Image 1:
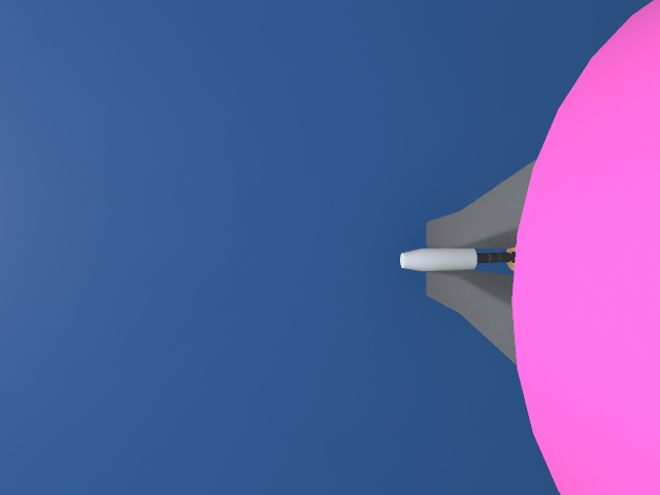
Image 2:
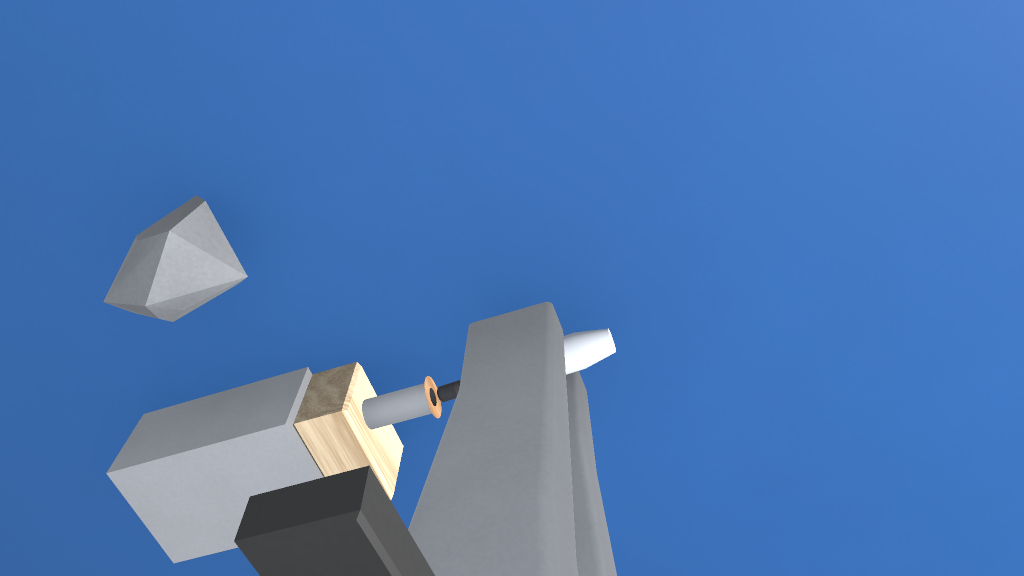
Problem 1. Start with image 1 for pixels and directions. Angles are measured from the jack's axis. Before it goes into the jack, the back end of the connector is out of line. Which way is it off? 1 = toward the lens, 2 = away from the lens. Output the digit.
2
